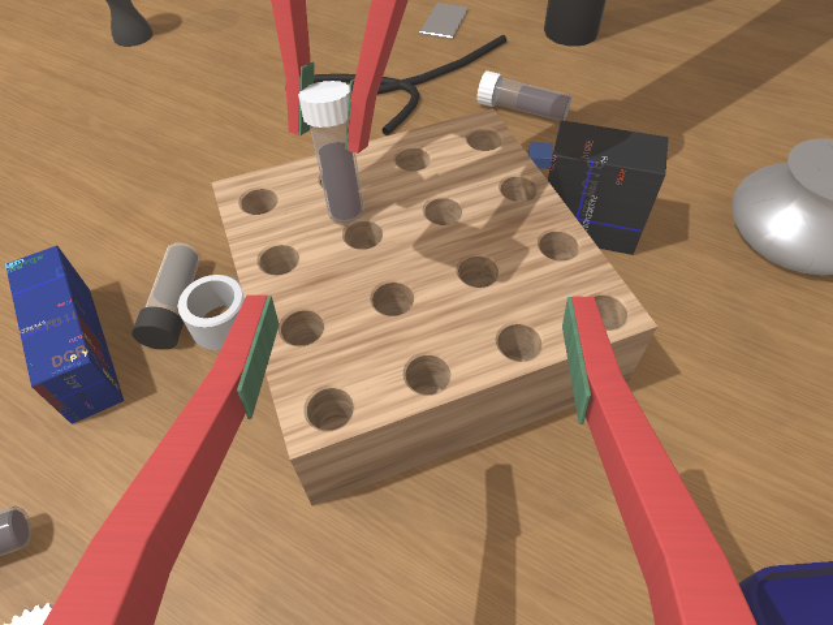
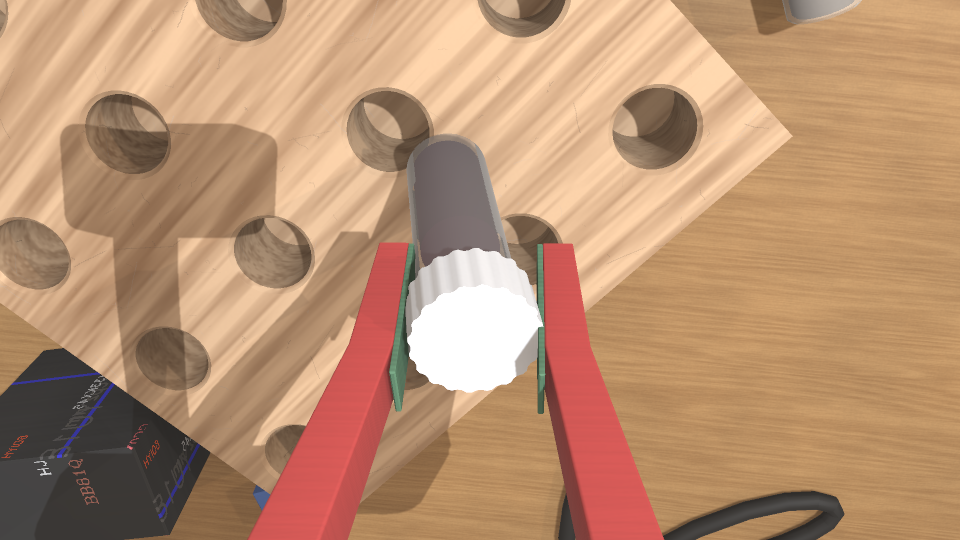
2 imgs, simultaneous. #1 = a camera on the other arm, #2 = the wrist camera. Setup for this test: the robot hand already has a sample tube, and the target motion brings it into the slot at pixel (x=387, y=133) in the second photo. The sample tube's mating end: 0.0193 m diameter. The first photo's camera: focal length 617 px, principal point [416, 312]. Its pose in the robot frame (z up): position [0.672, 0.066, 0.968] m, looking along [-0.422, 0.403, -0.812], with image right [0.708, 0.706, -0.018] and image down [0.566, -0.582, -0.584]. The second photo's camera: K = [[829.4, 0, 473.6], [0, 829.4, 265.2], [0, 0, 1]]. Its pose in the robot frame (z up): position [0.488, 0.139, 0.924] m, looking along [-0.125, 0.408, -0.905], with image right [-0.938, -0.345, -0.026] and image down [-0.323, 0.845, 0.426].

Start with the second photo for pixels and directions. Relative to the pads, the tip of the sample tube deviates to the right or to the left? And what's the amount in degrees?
9 degrees left
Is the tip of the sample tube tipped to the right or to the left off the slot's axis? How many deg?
10 degrees left
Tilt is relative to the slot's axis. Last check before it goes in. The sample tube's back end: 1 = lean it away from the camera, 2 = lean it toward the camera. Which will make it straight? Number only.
2
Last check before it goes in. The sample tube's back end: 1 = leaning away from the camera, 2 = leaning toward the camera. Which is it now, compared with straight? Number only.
1
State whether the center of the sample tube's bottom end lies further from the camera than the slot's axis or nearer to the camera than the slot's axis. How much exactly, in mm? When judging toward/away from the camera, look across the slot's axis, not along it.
3 mm further
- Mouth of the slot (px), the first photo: [363, 233]
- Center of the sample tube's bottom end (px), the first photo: [346, 213]
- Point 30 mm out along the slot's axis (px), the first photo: [358, 190]
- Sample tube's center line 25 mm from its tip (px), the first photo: [339, 171]
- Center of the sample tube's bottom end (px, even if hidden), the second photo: [446, 168]
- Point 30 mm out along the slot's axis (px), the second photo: [370, 174]
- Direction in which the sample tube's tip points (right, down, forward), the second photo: [-0.11, -0.55, 0.83]
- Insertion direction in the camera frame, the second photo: [0.03, -0.43, 0.90]
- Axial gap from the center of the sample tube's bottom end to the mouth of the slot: 2 mm
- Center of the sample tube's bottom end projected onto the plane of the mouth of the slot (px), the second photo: [446, 165]
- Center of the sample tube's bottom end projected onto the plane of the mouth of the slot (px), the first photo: [347, 215]
